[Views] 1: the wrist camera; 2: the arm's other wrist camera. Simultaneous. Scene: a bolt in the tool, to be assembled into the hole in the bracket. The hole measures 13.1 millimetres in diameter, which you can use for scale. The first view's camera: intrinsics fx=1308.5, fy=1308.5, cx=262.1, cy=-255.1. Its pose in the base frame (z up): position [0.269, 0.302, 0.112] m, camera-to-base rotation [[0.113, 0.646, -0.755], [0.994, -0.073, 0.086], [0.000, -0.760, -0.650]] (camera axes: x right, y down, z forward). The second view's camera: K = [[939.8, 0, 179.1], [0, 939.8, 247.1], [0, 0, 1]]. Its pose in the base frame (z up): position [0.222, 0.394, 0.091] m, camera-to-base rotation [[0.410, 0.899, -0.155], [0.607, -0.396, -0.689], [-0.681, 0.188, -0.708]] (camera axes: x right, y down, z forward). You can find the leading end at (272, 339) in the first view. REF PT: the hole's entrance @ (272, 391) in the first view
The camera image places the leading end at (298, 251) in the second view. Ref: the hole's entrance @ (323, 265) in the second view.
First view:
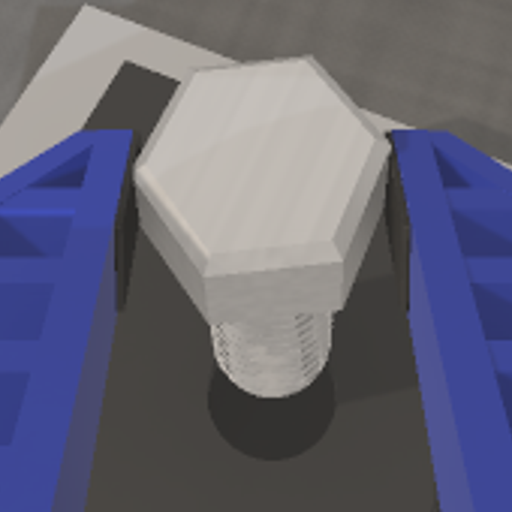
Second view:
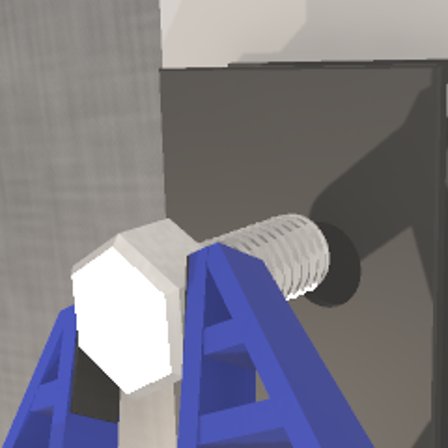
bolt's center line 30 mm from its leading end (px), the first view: (262, 188)
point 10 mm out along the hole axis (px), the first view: (272, 345)
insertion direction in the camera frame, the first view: [0.00, 0.76, 0.65]
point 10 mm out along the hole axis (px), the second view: (283, 279)
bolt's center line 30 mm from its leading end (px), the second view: (154, 308)
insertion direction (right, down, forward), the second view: [0.68, -0.19, 0.71]
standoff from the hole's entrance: 4.6 mm
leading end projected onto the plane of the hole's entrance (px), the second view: (316, 245)
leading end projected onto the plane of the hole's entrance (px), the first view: (272, 360)
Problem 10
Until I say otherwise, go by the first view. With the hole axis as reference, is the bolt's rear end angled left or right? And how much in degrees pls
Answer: left, 1.8°
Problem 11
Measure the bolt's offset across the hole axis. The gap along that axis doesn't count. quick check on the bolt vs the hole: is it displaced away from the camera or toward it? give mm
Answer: away from the camera, 3.1 mm
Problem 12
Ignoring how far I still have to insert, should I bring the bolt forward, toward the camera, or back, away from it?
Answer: I should bring it forward.
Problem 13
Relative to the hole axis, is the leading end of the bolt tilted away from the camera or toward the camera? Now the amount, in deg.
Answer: away, 2.3°
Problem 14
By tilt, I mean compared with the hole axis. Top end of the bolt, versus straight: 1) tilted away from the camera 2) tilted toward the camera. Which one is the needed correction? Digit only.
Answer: 1
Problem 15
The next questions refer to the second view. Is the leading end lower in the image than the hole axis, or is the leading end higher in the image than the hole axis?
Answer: higher
